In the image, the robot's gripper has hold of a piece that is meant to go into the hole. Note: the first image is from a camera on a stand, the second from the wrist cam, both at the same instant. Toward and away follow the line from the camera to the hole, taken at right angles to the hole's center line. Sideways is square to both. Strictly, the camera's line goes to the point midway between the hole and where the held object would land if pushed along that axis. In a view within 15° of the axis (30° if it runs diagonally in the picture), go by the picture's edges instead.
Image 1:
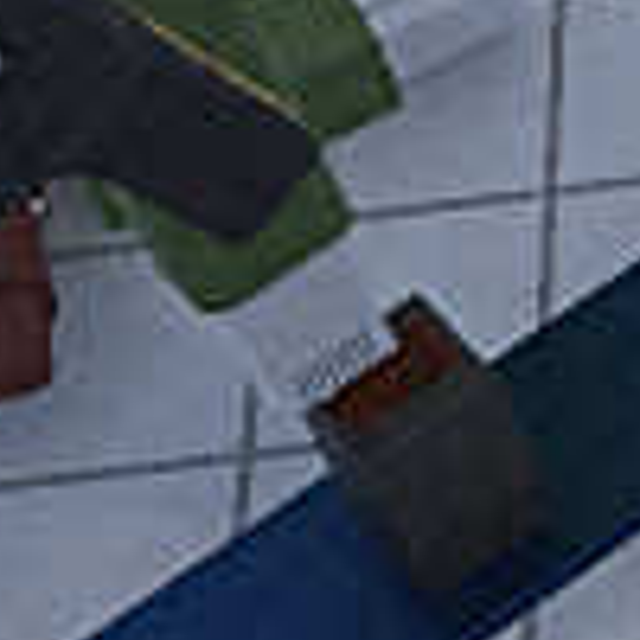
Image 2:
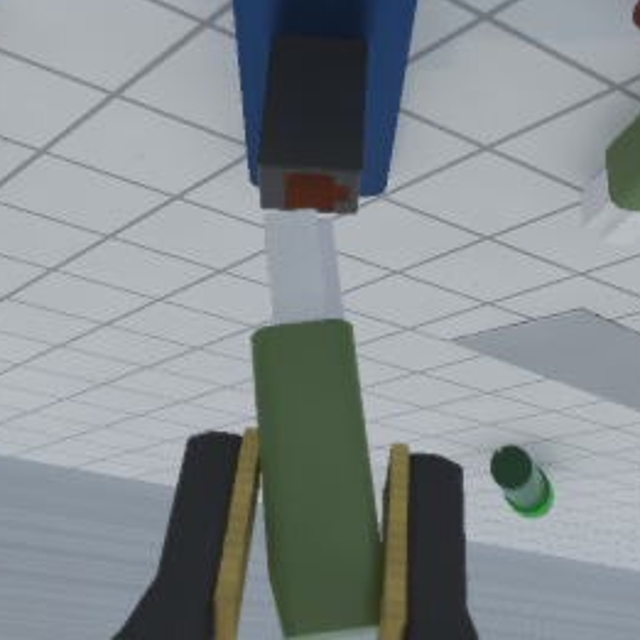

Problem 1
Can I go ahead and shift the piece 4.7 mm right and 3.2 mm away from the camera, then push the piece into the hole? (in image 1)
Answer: Not yet. Tilt the piece's back end 3° right and 10° toward the camera, pivoting on its tip. Then make that move, and guide it straight in.
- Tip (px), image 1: (327, 368)
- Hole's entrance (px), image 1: (390, 376)
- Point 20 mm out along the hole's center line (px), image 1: (322, 233)
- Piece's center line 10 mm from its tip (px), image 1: (282, 287)
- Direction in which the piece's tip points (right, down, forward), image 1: [0.23, 0.66, 0.72]
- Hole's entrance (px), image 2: (309, 192)
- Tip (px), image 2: (289, 228)
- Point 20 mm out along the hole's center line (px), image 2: (298, 333)
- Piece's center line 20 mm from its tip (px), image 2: (305, 381)
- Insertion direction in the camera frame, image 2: [0.05, -0.84, 0.53]
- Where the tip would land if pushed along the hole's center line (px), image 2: (294, 174)
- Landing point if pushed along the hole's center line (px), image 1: (353, 421)
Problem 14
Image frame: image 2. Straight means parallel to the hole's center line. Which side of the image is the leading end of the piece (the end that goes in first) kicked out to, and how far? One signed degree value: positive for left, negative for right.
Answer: 10°
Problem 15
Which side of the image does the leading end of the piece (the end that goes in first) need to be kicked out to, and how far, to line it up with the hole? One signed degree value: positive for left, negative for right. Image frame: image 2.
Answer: -10°
